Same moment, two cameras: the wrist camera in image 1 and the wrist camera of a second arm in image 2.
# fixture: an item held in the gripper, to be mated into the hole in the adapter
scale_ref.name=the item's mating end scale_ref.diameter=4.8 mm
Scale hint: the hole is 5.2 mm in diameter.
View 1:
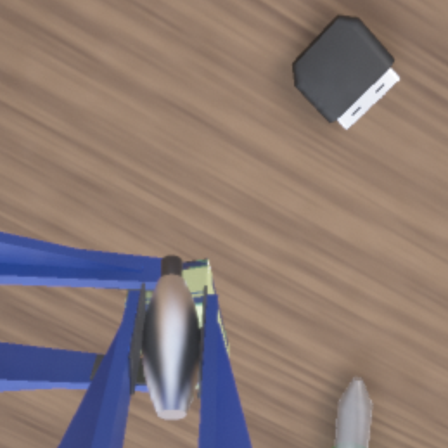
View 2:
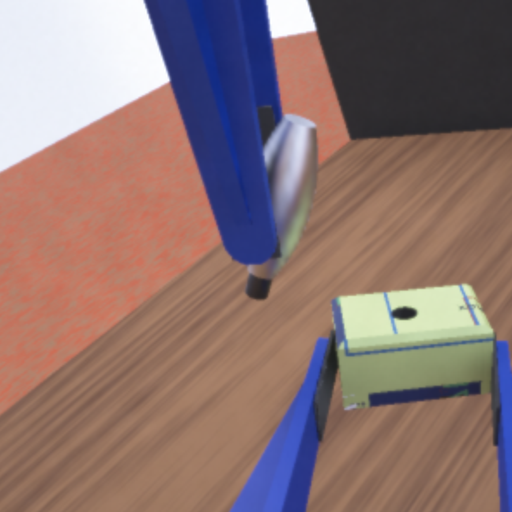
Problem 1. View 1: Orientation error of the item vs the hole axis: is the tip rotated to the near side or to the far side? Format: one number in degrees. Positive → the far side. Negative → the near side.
-20
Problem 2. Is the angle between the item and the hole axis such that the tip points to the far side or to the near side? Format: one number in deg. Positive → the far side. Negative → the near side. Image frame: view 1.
-20
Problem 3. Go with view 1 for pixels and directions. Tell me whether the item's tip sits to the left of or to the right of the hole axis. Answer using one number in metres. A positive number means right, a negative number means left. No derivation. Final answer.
-0.003
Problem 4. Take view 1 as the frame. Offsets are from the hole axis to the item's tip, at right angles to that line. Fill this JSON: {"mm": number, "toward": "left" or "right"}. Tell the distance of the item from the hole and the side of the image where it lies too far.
{"mm": 3, "toward": "left"}
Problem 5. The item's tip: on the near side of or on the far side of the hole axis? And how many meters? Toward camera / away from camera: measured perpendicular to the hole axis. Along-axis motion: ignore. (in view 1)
near side, 0.030 m
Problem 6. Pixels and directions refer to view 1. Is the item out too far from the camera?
No
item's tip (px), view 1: (171, 260)
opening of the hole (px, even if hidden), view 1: (173, 348)
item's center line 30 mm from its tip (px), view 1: (171, 387)
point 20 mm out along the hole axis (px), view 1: (167, 407)
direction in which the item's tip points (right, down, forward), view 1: [-0.02, -0.91, 0.41]
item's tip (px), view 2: (256, 294)
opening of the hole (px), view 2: (404, 313)
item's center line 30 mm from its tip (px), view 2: (292, 152)
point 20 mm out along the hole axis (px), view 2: (400, 219)
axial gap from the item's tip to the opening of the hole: 0.004 m
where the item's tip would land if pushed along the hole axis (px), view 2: (259, 311)
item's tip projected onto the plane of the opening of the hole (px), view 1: (172, 249)
